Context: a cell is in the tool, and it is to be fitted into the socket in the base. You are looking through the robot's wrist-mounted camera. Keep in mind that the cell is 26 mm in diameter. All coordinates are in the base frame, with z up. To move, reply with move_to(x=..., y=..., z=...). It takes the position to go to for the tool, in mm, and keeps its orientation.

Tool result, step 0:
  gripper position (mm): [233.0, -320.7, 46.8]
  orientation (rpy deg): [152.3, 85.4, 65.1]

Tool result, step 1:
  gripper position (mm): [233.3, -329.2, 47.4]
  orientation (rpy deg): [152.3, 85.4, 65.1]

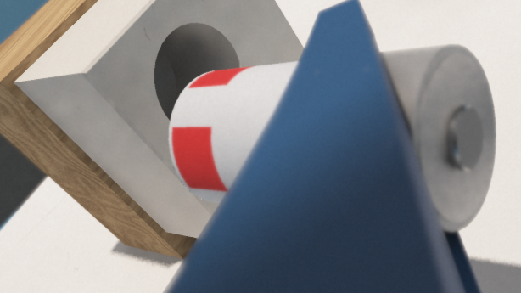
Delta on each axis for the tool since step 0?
[0.3, -8.5, 0.6]
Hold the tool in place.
move_to(x=233.3, y=-329.2, z=47.4)
